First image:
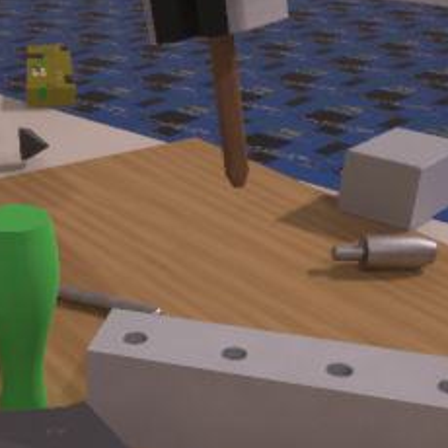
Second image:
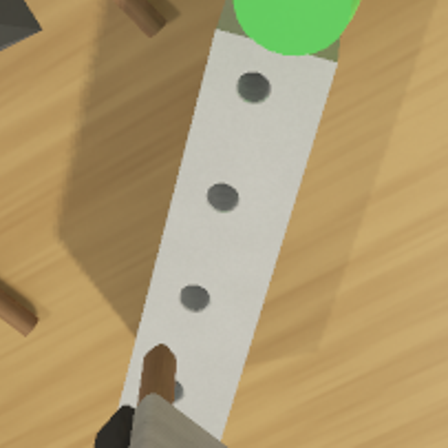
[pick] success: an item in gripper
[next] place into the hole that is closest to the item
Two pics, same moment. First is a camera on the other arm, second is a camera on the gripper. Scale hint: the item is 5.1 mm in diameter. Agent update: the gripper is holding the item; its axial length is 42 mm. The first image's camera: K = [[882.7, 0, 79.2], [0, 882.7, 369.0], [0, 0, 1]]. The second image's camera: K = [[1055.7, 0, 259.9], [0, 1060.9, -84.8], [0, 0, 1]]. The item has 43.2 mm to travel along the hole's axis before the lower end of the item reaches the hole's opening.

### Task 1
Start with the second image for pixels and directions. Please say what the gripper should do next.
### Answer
Swing the item's back end 5° to the left and 13° away from the viewer, pivoting on its leading end. Shift the item 3.5 mm to the right and 1.9 mm away from the viewer. Then push it straight in.
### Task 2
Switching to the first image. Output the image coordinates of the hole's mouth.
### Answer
x=233, y=353
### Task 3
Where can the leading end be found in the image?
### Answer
x=238, y=186
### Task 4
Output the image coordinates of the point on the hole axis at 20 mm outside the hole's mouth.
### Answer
x=240, y=278
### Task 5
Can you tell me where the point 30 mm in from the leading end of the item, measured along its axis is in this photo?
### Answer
x=221, y=40
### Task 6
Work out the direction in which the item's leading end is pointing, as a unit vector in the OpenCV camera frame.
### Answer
[0.19, 0.90, 0.38]
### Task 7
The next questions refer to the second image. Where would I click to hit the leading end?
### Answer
x=161, y=351
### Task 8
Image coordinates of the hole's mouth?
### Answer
x=222, y=197
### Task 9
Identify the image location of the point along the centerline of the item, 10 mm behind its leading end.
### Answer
x=156, y=390
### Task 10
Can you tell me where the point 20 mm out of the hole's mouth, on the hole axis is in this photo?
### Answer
x=205, y=266
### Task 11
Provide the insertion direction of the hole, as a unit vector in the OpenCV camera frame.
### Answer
[0.11, -0.35, 0.93]
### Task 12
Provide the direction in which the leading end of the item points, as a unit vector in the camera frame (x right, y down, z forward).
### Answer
[-0.03, -0.16, 0.99]
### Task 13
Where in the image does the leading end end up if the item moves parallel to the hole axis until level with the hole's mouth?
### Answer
x=207, y=185
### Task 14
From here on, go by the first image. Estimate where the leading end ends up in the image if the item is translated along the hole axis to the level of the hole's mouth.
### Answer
x=223, y=358
